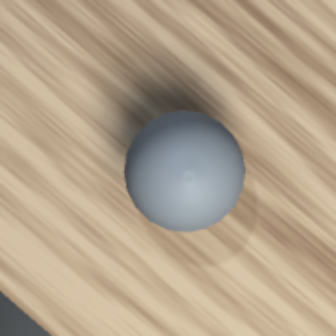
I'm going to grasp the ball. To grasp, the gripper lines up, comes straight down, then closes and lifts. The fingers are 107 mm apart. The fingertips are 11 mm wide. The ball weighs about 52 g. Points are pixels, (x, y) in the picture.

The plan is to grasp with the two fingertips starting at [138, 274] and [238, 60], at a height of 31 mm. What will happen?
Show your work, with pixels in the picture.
Way in: clear.
The fingers overlap it by 24 mm from their tips.
Width at the pads: 53 mm
Once gripped, the pads press on it about 10° from head-on.
Weight: about 52 g
Center of mass: [184, 170], 1 mm horizontally from the middle of where it's gripped
The pads can hold that.
Answer: It's held firmly, and lifts cleanly.
